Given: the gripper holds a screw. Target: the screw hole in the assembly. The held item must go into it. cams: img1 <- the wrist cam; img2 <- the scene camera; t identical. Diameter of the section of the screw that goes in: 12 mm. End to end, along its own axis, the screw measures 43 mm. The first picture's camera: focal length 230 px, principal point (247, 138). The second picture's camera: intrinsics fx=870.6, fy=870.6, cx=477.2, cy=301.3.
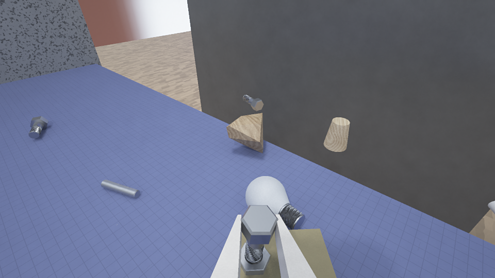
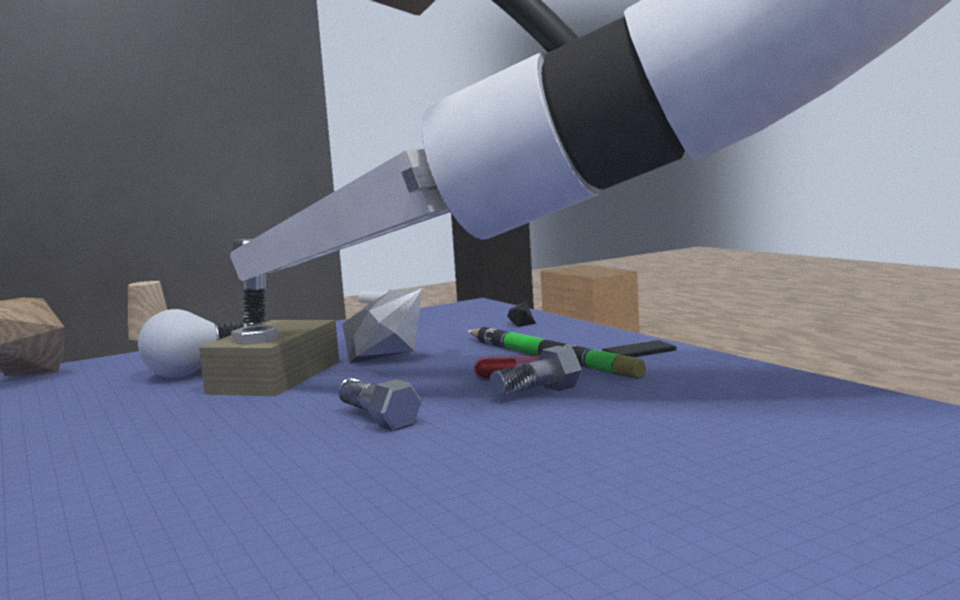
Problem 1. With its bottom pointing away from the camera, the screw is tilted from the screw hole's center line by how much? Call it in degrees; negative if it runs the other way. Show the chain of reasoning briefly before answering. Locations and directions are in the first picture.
If it were straight, the screw would be seen about 29° from end-on
It's seen about 25° from end-on
Its top leans 29 - 25 = 4° closer to the camera, so its bottom points farther from the camera
=> +4

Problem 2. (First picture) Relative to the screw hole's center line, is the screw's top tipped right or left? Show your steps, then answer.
Bottom at (253, 253)
30 mm back along its center line: (257, 230)
If it were straight, that would be at (253, 226)
The difference has a component of 4.1 px right
At about 1.66 px/mm, that's 4.1 / 1.66 = 2.5 mm
Its top leans asin(2.5 / 30) = 5° that way, so its bottom points left
=> right

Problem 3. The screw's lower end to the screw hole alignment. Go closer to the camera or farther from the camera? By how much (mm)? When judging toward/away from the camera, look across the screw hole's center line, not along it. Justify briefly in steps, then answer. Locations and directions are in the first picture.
The first picture: bottom at (253, 253), screw hole at (253, 255)
The second picture: bottom at (254, 323), screw hole at (254, 328)
Let g be the gap along the axis, d the offset away from the first picture's camera, and s the offset to the right in the first picture
s ≈ -0.3 mm
In the first picture it looks 0.8 mm out along the axis: 0.48 g + 0.87 d = 0.8
In the second picture it looks 2.8 mm out along the axis: 0.98 g + 0.11 d + 0.14 s = 2.8
Solving: g = 3.0 mm, d = -0.7 mm
=> farther, 0.7 mm
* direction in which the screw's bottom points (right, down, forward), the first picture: [-0.07, 0.78, 0.62]
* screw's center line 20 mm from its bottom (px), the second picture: (254, 285)
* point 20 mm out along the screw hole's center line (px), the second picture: (249, 290)
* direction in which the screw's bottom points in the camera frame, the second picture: [-0.03, 0.99, 0.12]
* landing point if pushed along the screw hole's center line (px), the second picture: (254, 329)
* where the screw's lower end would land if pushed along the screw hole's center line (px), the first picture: (253, 256)
